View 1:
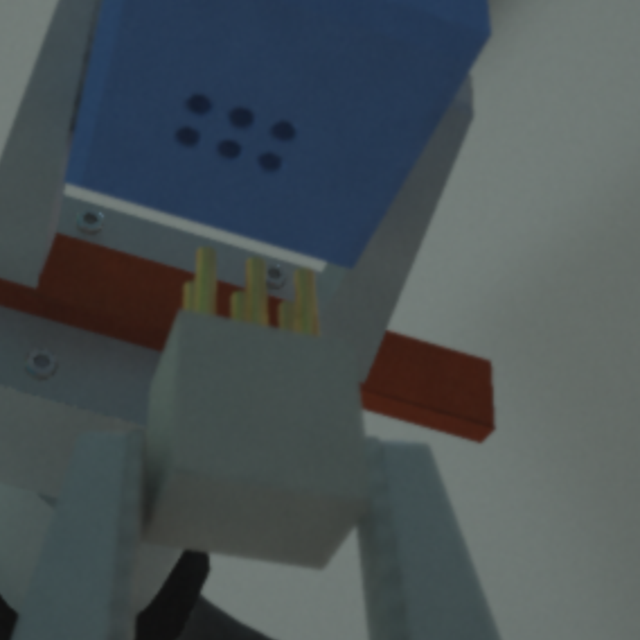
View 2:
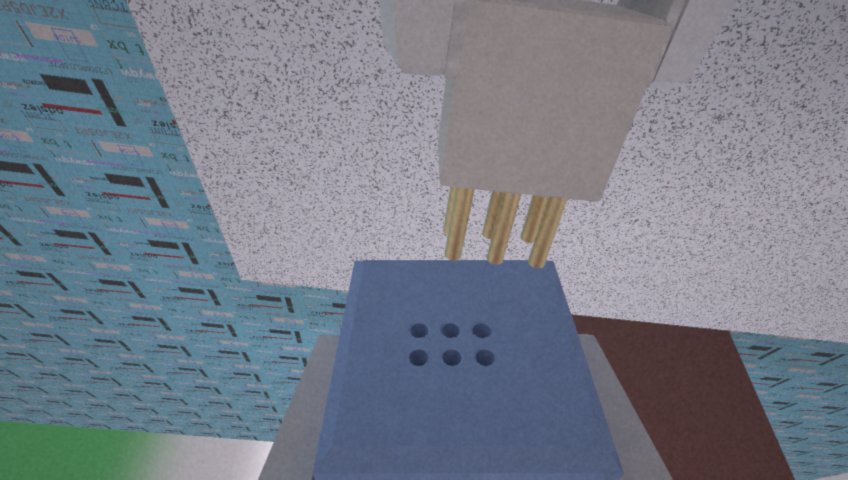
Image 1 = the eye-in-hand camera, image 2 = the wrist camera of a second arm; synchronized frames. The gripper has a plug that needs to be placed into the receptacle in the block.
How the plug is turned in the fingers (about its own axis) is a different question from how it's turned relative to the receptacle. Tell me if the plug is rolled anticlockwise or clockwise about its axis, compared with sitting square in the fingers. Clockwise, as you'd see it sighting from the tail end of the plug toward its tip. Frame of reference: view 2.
clockwise
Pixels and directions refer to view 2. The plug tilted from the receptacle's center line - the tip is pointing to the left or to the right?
left
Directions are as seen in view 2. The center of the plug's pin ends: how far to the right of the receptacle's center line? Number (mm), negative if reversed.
4
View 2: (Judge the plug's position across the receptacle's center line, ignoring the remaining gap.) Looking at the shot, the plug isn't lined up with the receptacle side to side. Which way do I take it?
Left
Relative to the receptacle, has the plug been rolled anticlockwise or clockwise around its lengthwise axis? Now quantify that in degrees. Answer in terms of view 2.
0°
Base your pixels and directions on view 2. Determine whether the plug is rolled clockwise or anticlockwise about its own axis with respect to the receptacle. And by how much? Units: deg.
0°
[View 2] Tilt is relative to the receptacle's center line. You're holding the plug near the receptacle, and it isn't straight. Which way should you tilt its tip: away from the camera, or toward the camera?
away
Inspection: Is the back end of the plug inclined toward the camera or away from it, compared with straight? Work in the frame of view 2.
The back end is inclined 6° away from the camera.
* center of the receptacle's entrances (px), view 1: (235, 135)
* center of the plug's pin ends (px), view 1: (248, 281)
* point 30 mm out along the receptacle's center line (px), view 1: (192, 341)
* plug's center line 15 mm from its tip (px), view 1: (250, 402)
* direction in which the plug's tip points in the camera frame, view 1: [0.01, -0.67, 0.74]
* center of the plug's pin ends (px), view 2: (492, 246)
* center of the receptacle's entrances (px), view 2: (451, 342)
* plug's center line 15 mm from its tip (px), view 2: (521, 131)
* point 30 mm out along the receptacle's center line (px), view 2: (460, 180)
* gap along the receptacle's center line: 21 mm
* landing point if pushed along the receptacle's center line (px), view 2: (479, 344)
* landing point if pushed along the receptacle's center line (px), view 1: (269, 149)
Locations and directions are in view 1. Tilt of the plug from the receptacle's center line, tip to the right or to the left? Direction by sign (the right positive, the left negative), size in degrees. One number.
-7
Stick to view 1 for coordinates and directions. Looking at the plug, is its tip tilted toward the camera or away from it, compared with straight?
away
